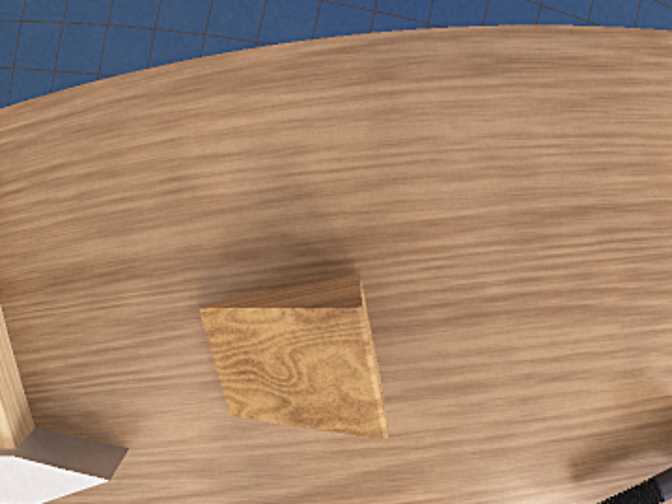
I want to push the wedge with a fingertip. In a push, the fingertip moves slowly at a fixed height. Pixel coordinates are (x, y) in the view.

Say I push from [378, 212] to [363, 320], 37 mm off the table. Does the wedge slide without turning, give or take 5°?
No
